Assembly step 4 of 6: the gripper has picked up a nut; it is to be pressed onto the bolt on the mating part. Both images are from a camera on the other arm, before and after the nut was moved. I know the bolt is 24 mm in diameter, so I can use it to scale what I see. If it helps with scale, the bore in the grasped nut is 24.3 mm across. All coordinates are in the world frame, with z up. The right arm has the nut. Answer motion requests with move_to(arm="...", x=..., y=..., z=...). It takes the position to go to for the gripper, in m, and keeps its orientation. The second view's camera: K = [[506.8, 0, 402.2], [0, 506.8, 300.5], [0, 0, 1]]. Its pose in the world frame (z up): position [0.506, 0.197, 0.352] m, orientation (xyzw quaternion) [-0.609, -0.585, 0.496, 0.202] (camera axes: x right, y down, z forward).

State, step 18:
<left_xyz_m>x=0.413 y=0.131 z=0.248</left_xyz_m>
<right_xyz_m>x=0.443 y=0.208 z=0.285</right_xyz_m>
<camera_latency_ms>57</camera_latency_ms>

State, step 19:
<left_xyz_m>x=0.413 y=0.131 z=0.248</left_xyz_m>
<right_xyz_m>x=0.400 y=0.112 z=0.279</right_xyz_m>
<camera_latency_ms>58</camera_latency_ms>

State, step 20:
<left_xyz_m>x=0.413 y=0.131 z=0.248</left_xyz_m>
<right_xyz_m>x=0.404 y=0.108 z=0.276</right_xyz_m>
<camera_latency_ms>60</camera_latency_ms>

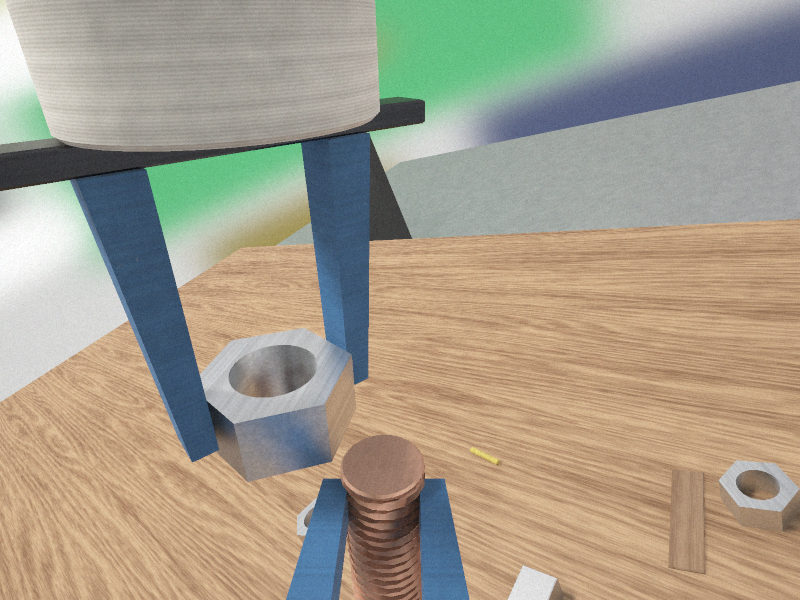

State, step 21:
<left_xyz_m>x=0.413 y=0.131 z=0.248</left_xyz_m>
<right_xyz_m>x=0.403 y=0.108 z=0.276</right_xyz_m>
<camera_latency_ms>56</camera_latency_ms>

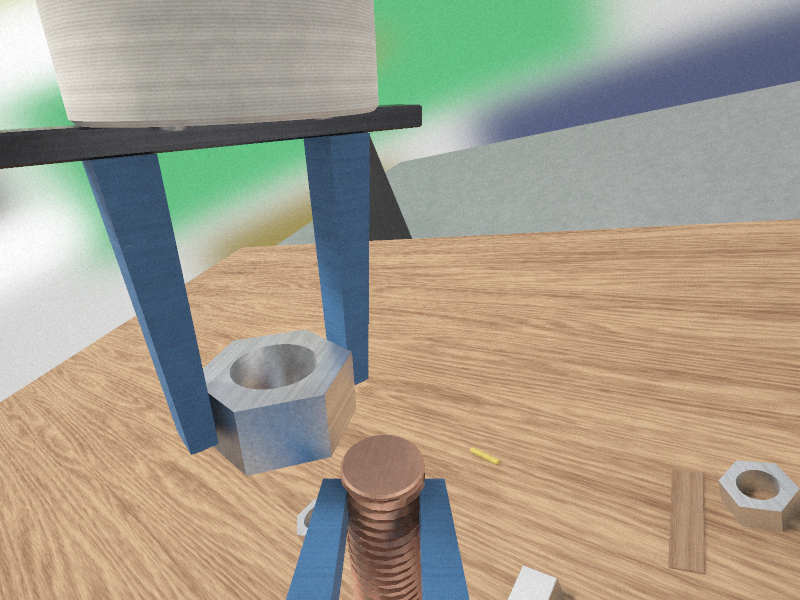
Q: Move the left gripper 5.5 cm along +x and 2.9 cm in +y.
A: move_to(arm="left", x=0.468, y=0.160, z=0.248)
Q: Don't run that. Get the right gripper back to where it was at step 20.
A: move_to(arm="right", x=0.404, y=0.108, z=0.276)
